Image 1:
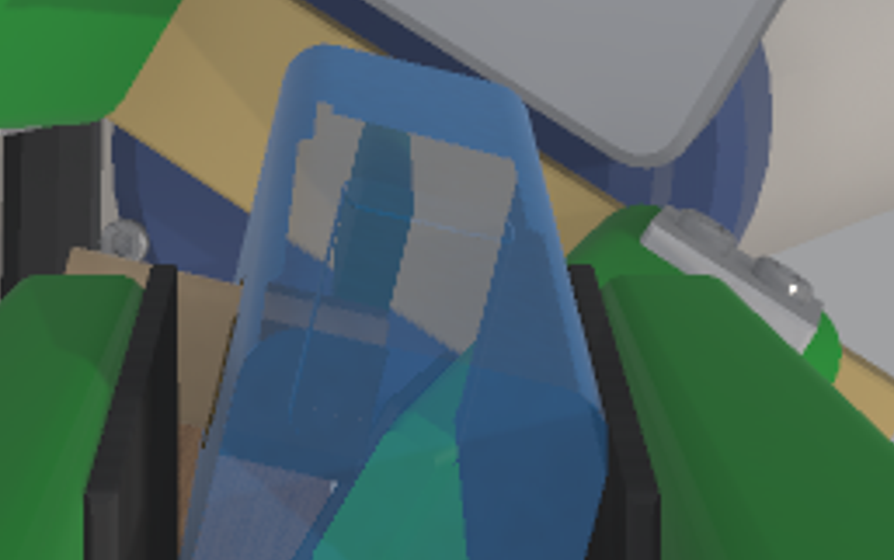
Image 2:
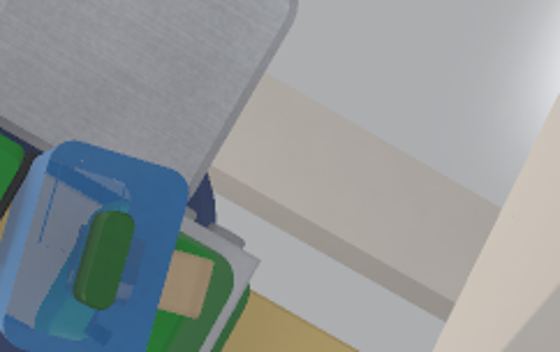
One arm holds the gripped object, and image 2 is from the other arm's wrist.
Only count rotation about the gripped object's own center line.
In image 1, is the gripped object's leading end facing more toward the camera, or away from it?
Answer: Away
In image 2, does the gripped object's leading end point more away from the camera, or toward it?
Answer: Toward
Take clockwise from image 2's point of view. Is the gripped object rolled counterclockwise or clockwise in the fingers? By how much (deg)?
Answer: 14 deg counterclockwise
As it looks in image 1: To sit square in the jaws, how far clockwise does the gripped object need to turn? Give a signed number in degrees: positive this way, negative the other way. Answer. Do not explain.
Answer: -14
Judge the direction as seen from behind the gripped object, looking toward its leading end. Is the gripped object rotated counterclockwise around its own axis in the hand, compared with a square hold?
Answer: No
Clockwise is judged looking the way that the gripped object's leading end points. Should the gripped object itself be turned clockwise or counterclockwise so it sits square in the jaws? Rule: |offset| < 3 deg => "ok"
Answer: Counterclockwise
